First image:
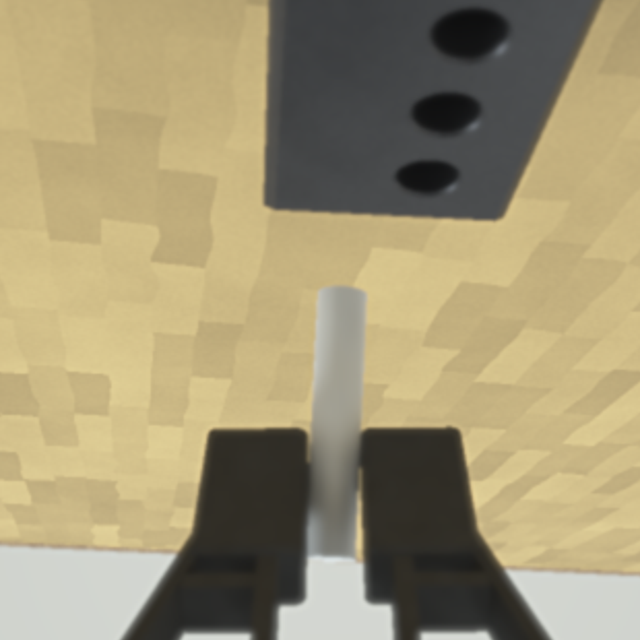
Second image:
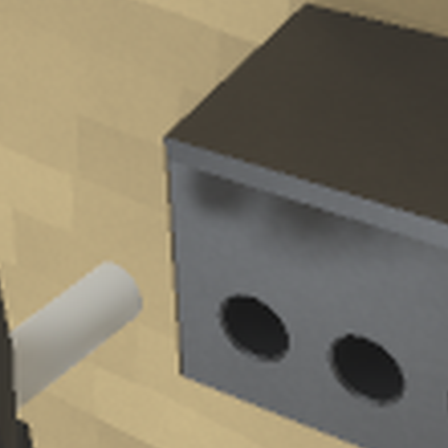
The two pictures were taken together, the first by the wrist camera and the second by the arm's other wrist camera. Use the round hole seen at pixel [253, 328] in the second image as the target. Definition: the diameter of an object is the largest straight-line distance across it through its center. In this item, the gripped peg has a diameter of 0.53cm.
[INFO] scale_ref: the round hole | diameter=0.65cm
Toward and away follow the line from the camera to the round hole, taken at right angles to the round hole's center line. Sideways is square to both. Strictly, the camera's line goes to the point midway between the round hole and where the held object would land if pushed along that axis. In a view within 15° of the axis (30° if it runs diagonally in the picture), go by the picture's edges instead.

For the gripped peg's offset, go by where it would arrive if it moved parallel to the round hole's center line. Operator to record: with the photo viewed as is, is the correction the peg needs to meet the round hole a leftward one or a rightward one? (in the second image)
Rightward

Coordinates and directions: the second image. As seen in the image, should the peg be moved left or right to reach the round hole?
Right

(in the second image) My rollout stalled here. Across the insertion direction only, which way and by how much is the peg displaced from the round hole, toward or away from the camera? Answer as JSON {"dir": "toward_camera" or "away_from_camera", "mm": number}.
{"dir": "toward_camera", "mm": 2.5}

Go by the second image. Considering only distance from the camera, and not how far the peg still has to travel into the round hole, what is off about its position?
It is too close to the camera

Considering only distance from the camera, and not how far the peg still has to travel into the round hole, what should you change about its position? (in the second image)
Move it farther from the camera

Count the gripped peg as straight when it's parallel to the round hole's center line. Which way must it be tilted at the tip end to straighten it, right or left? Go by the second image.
left

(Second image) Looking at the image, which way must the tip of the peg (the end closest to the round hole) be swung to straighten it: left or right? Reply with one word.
left

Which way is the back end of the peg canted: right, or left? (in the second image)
It's canted left.
